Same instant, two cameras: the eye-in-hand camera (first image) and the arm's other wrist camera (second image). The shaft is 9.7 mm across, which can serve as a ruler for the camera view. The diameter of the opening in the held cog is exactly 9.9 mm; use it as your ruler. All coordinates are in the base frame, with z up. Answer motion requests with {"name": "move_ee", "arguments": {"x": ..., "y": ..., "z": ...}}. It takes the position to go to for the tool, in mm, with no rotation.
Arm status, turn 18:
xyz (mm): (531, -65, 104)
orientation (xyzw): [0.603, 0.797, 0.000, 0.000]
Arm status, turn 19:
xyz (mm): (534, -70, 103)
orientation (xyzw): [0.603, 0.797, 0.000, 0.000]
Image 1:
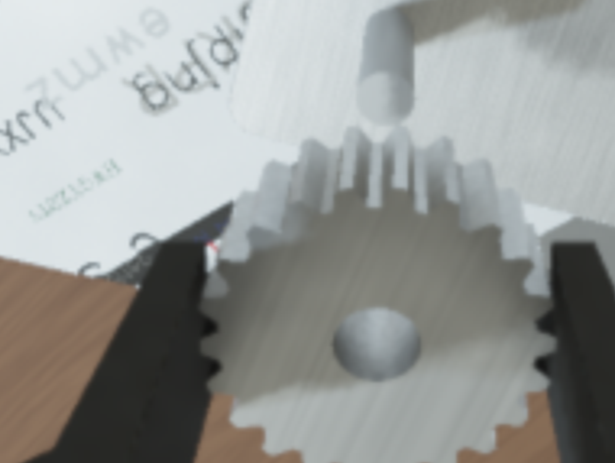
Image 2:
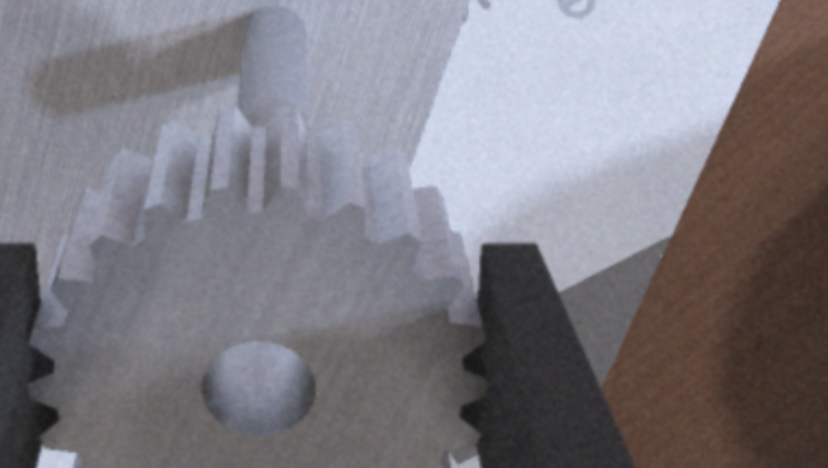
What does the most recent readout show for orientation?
[0.603, 0.797, 0.000, 0.000]
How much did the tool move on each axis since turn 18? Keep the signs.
(3, -5, -1)
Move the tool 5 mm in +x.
{"name": "move_ee", "arguments": {"x": 539, "y": -70, "z": 103}}
